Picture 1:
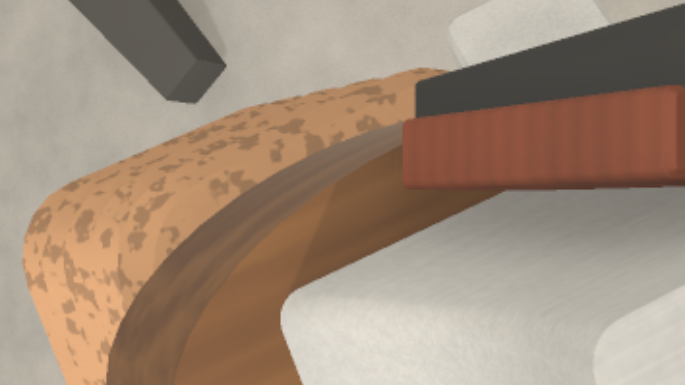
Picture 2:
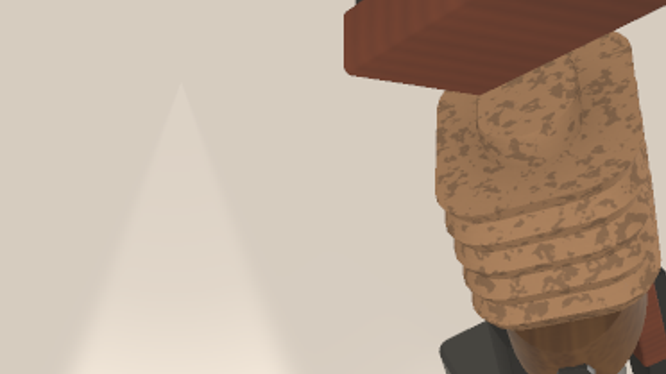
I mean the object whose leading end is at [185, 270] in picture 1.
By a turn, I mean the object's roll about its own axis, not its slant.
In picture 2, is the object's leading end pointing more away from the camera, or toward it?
Toward

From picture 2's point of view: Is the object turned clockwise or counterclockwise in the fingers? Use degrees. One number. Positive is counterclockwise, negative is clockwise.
-23

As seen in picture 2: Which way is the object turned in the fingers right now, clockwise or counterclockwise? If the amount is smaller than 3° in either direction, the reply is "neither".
Clockwise
